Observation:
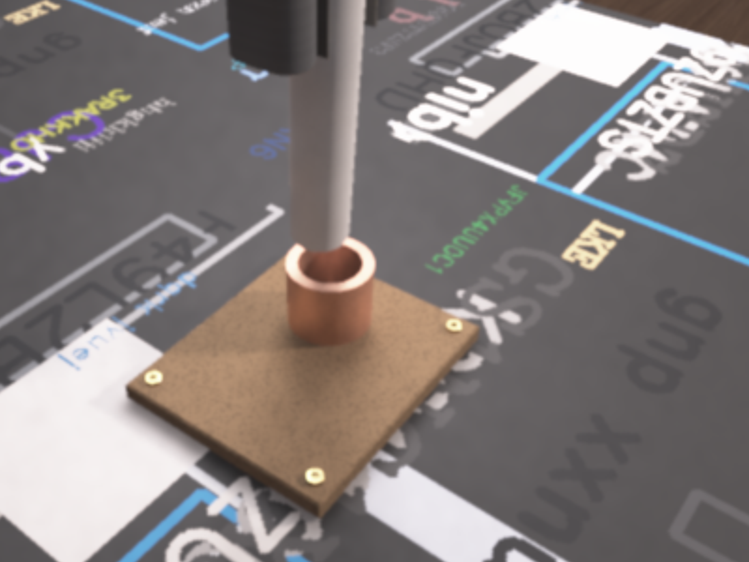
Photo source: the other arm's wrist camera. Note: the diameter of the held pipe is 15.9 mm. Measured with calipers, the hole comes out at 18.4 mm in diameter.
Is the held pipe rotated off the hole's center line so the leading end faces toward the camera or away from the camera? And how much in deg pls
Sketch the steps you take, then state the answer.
If it were straight, the held pipe would be seen about 53° from end-on
It's seen about 43° from end-on
Its upper end leans 53 - 43 = 10° toward the camera, so its leading end points away from the camera
Answer: 10° away
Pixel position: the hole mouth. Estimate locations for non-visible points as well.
(330, 262)
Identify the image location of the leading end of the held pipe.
(319, 230)
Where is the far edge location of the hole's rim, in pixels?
(330, 242)
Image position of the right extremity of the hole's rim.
(363, 262)
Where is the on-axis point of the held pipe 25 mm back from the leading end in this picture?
(321, 161)
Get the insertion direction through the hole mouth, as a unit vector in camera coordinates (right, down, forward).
[0.00, 0.79, 0.62]
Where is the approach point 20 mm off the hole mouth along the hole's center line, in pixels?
(330, 203)
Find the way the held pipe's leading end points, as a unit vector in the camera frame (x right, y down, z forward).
[-0.03, 0.67, 0.74]
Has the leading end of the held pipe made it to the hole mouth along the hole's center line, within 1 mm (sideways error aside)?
no
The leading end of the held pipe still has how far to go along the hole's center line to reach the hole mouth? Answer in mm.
12.6 mm
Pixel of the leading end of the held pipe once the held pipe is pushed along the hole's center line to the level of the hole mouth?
(319, 266)
